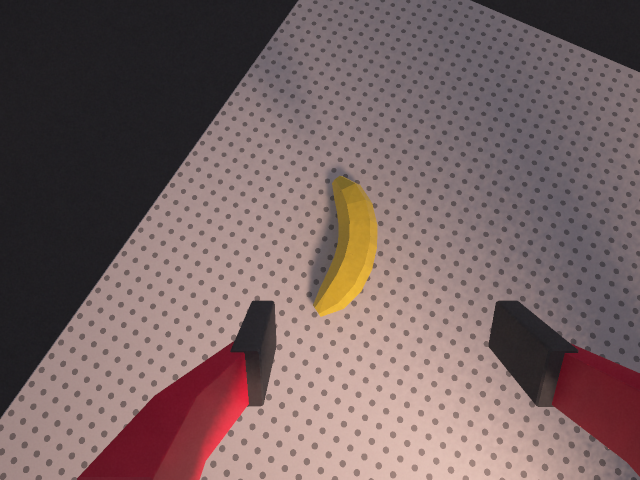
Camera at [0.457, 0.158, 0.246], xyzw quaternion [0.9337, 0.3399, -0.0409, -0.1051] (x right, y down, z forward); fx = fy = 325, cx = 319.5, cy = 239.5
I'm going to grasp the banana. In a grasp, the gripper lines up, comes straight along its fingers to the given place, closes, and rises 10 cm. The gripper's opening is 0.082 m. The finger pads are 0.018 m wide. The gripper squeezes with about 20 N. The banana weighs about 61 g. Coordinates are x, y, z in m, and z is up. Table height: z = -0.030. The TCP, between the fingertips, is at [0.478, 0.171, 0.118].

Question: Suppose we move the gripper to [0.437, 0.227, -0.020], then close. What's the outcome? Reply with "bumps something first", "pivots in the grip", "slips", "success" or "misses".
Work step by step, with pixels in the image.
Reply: Open fingertips: [307, 234] and [404, 234]
Their height above the table: 0.010 m
Way in: clear.
The fingers overlap it by 0.026 m from their tips.
Width at the pads: 0.034 m
Once gripped, the pads press on it about 5° from head-on.
Weight: about 61 g
Center of mass: [350, 243]
The pads can hold that.
Answer: success
